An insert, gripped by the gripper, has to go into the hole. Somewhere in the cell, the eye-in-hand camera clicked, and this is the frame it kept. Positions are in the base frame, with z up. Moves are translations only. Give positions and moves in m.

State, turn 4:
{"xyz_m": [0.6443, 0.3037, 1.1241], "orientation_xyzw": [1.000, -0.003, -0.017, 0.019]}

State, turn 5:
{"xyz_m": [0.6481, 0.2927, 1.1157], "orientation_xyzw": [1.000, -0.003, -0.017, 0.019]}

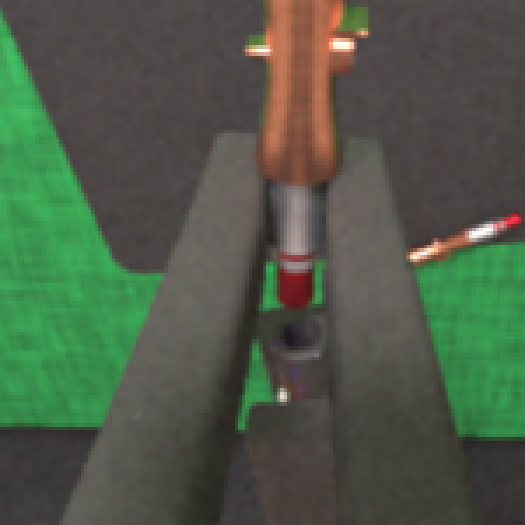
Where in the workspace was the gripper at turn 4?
[0.6443, 0.3037, 1.1241]
